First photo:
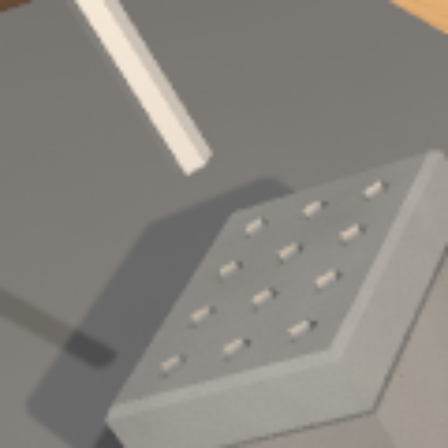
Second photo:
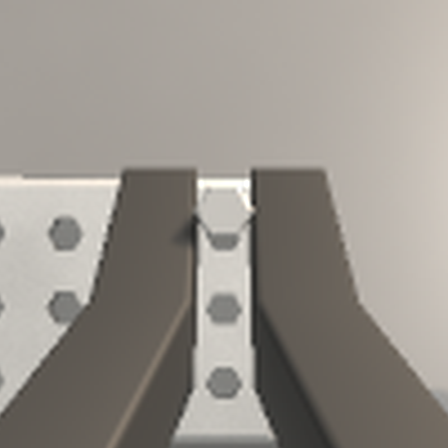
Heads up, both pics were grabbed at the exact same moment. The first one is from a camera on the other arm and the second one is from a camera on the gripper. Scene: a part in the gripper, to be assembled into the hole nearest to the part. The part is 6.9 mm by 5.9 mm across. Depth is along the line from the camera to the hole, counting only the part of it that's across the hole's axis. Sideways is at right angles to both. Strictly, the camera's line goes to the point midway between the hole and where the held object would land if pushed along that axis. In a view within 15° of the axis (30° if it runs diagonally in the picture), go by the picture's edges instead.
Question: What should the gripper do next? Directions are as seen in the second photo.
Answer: It's lined up and straight, so slide it straight in.
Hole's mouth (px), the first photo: (300, 332)
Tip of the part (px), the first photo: (195, 165)
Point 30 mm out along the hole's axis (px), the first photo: (209, 188)
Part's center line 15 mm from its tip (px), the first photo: (144, 84)
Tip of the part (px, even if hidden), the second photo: (223, 229)
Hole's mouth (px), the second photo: (224, 234)
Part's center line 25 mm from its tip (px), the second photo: (223, 224)
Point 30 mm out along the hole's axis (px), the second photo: (224, 230)
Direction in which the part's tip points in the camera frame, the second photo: [0.00, 0.17, 0.99]
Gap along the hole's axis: 34.4 mm
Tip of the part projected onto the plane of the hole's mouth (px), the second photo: (223, 234)
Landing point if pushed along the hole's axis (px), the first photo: (300, 332)
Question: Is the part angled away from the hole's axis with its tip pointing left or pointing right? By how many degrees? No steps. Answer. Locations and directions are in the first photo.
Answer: 0°
